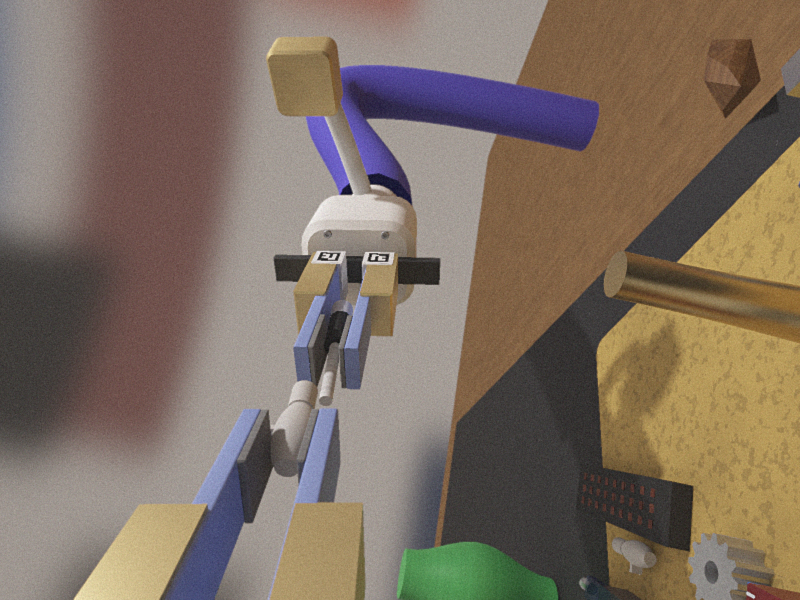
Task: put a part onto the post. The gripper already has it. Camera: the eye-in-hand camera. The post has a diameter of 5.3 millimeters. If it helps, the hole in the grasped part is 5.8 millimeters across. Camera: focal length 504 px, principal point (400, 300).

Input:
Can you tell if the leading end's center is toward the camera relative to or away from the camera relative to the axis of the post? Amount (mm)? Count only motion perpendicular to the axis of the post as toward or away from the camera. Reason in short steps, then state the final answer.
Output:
Leading end at (305, 390), post at (325, 401)
Gap along the axis ≈ 3.0 mm
Pushed straight on, it lands at (306, 385)
Its miss has a component of 11.9 px toward the camera
Scale that way ≈ 2.0 px/mm
Offset = 11.9 / 2.0 = 6.0 mm
=> Toward, 6.0 mm
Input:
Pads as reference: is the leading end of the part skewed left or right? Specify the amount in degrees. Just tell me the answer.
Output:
0 deg
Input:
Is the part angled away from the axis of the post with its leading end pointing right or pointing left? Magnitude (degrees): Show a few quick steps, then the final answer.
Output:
Leading end at (305, 390)
30 mm back along its center line: (291, 446)
If it were straight, that would be at (291, 447)
The difference has a component of 0.3 px right
At about 3.05 px/mm, that's 0.3 / 3.05 = 0.1 mm
Its tail end leans asin(0.1 / 30) = 0° that way
=> 0 deg
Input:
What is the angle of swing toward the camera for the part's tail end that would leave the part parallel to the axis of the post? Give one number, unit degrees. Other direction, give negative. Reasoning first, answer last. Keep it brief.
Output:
If it were straight, the part would be seen about 40° from end-on
It's seen about 39° from end-on
Its tail end leans 40 - 39 = 1° toward the camera, so its leading end points away from the camera
=> -1
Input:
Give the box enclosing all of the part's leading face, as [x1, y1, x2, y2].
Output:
[292, 380, 318, 400]
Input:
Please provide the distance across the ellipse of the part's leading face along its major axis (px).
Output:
25 px
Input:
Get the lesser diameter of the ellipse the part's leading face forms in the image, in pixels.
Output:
20 px
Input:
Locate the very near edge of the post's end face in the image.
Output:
(326, 395)
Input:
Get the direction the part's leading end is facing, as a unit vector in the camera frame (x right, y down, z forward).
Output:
[-0.02, -0.47, 0.89]
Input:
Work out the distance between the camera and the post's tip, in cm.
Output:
20.6 cm
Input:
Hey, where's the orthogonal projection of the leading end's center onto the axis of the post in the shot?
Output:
(324, 406)
